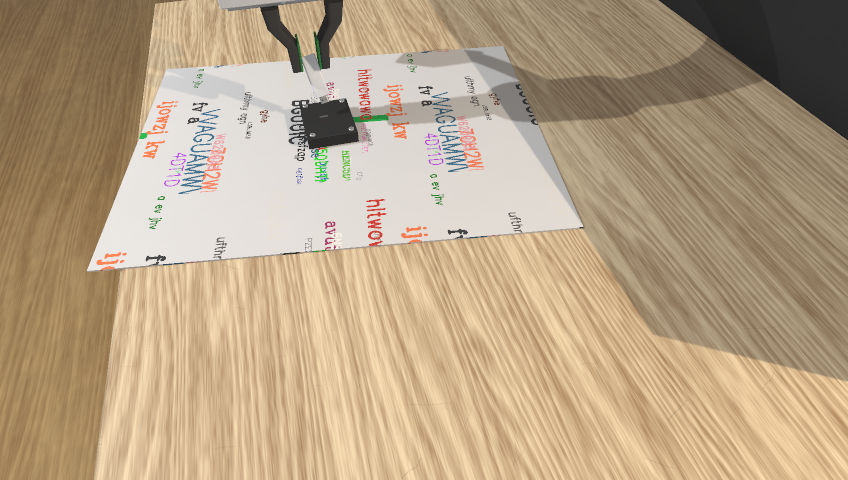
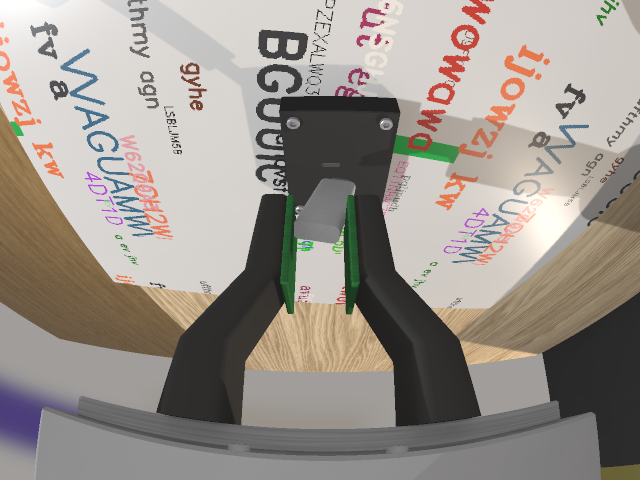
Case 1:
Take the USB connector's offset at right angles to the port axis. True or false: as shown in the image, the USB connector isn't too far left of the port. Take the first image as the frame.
True
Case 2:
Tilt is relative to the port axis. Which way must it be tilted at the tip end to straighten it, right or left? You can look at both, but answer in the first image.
left
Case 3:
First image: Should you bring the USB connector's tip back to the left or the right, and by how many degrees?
The left, 13°
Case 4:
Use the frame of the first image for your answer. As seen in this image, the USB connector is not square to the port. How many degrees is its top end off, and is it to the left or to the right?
13 degrees, to the left
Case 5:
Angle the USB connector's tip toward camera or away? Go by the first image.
away
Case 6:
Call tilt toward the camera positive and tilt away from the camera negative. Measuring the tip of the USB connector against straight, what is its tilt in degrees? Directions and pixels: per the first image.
+27°
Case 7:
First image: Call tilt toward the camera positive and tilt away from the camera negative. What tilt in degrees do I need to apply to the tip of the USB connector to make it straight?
-27°
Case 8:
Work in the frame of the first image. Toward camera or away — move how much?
3.2 mm toward the camera.
